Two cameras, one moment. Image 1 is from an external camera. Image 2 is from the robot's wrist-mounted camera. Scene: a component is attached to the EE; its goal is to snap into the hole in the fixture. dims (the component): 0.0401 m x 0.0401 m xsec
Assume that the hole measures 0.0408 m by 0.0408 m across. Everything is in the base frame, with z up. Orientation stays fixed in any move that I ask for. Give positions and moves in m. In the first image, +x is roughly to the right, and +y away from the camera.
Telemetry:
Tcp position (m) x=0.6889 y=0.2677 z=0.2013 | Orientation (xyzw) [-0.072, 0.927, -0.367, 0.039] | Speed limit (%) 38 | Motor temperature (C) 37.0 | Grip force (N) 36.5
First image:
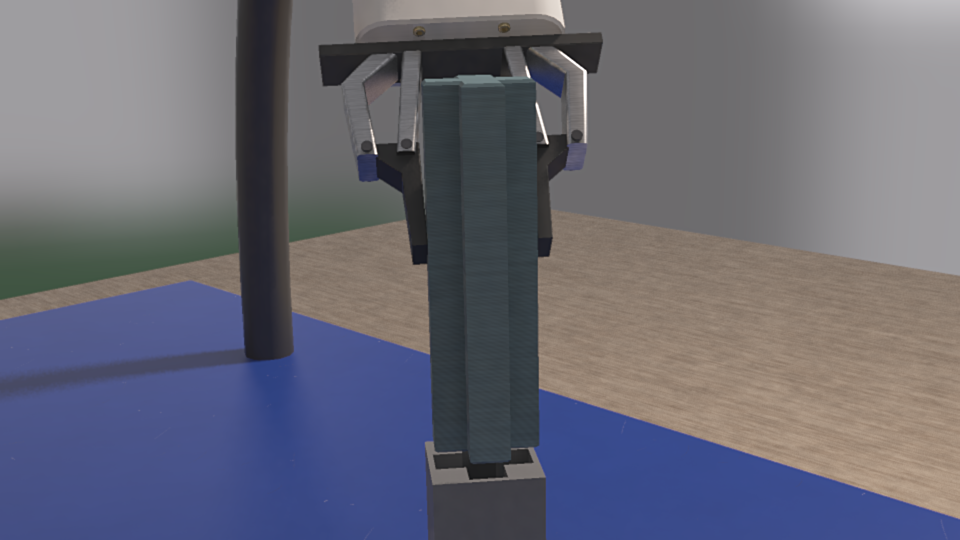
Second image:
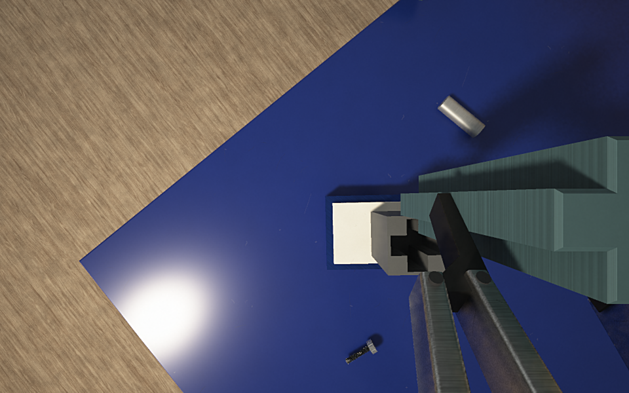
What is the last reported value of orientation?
[-0.072, 0.927, -0.367, 0.039]

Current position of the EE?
x=0.6889 y=0.2677 z=0.2013

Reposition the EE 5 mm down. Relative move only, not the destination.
x=0.0000 y=0.0000 z=-0.0050

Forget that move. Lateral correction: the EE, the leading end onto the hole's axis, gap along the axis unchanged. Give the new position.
x=0.6853 y=0.2995 z=0.2013
